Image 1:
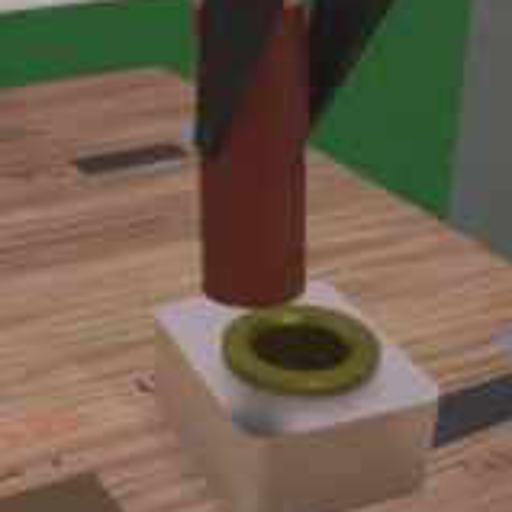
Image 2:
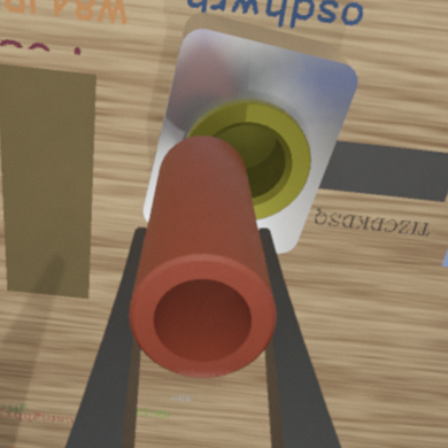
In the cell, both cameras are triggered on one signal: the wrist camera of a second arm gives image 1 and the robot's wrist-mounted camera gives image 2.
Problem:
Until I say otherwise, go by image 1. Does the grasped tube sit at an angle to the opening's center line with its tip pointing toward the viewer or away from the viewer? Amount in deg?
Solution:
toward, 4°

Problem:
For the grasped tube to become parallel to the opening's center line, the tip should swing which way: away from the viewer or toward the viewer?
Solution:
away

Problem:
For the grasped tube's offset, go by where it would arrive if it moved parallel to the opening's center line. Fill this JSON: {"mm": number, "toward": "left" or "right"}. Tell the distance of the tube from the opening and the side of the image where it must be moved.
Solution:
{"mm": 14.0, "toward": "right"}

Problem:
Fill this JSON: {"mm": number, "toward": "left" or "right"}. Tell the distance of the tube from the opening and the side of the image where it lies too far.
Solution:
{"mm": 14.0, "toward": "left"}

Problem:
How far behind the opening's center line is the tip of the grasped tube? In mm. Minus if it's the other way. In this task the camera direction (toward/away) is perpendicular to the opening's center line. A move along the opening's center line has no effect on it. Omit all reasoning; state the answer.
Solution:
-6.5

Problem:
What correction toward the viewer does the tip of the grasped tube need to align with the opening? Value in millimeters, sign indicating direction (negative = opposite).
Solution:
-6.5

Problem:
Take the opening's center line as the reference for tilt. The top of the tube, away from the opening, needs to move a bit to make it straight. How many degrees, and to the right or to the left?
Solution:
3° to the right

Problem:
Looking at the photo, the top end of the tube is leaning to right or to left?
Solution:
left
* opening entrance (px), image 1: (301, 341)
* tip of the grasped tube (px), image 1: (253, 287)
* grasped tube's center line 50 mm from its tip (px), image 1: (251, 102)
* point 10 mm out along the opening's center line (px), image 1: (304, 309)
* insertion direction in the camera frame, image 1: [-0.01, 0.87, 0.50]
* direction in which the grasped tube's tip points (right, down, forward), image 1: [0.04, 0.90, 0.44]
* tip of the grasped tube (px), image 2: (202, 178)
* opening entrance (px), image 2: (245, 165)
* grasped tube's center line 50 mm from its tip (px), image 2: (202, 255)
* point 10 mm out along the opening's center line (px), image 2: (247, 178)
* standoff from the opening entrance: 19.2 mm
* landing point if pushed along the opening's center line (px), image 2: (202, 154)
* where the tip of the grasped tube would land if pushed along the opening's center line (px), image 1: (250, 349)
